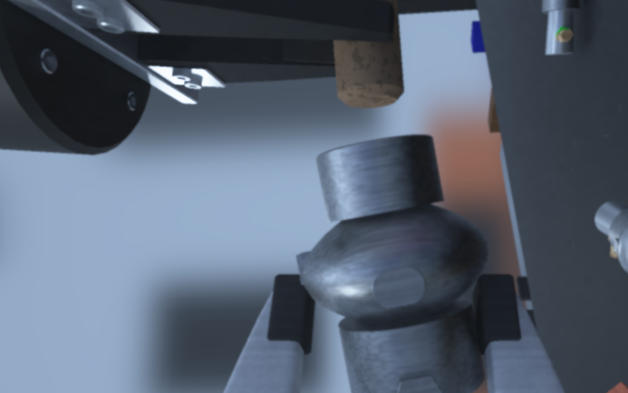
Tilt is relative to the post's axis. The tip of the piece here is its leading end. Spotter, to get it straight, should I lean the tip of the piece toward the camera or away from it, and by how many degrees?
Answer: Away from the camera, 2°
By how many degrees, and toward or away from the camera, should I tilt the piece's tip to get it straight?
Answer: 2 degrees, away from the camera.
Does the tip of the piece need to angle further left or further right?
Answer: Further right
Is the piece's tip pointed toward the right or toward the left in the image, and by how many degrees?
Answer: Toward the left, 6°
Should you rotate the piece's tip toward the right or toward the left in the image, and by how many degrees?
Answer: Toward the right, 6°
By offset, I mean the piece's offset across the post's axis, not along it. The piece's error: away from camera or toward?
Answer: Toward the camera.
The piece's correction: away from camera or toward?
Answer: Away from the camera.
